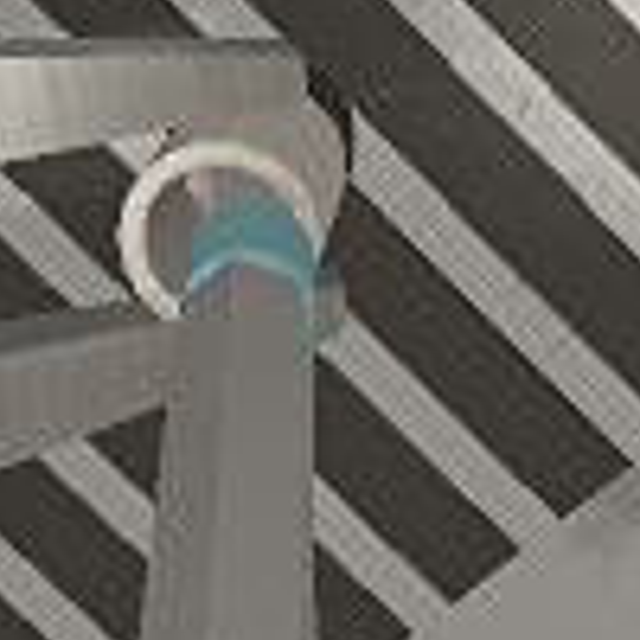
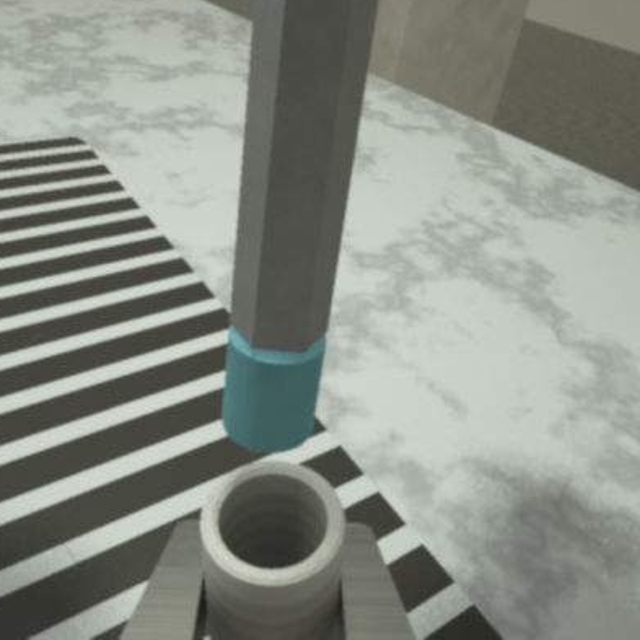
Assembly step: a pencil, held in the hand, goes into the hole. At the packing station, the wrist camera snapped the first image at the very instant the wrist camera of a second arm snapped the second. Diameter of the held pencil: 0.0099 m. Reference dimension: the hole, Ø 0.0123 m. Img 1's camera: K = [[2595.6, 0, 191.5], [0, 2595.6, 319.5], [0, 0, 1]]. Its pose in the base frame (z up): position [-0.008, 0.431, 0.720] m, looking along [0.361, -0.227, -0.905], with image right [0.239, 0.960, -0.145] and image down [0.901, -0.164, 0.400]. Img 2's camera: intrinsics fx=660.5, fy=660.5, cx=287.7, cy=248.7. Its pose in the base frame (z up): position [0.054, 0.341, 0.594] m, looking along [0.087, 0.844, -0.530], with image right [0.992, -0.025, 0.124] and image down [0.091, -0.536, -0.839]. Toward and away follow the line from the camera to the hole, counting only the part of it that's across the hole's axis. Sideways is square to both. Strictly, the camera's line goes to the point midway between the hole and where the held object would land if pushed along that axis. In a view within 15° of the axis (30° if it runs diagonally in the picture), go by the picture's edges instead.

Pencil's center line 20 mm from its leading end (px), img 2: (285, 265)
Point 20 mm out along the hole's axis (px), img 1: (180, 316)
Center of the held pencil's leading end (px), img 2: (266, 427)
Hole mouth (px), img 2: (272, 514)
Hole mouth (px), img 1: (217, 242)

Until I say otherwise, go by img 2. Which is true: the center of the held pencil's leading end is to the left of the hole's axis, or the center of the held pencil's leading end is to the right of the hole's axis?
Left
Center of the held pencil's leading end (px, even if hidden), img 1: (249, 257)

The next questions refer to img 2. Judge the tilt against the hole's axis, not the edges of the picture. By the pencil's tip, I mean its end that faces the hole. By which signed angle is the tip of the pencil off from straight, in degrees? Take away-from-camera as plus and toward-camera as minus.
-5°

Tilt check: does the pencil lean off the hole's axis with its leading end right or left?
Left
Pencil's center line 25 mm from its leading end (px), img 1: (242, 385)
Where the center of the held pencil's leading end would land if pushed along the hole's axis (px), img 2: (267, 485)
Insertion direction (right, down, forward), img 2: [-0.02, 0.86, 0.51]
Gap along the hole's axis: 9.4 mm
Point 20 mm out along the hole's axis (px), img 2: (273, 378)
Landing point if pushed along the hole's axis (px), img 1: (264, 225)
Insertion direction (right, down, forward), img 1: [0.14, -0.30, 0.94]

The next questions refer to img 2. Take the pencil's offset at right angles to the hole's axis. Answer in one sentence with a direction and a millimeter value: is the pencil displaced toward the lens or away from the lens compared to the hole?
It is displaced 4.0 mm away from the lens.

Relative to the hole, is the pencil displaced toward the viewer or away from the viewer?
Away from the viewer
